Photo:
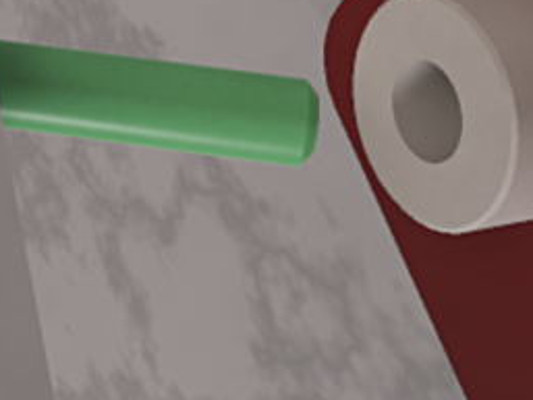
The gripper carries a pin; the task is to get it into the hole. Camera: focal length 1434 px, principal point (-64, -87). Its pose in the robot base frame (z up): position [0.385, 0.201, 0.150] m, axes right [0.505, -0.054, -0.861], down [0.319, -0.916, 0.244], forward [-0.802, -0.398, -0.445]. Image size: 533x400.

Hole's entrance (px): (426, 111)
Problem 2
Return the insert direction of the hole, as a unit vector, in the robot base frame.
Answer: [0.17, -0.12, -0.98]
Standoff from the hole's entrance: 0.0104 m
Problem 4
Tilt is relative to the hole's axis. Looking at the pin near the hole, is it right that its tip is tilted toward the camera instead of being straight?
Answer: Yes
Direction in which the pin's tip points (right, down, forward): [0.99, 0.12, -0.12]
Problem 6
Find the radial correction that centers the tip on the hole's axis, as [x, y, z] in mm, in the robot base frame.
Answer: [1.6, 0.7, 0.2]
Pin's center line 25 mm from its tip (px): (24, 86)
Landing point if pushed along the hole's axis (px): (412, 109)
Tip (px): (313, 124)
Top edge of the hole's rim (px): (415, 59)
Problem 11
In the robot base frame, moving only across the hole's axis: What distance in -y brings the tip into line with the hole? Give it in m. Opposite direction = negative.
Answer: -0.0007
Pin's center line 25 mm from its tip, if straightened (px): (49, 163)
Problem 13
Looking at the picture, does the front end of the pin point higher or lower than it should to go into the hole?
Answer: lower
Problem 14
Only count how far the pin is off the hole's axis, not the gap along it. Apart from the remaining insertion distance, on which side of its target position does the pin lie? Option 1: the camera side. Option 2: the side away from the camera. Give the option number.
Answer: 2
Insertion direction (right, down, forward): [0.94, -0.08, 0.35]
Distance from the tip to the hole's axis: 0.0018 m
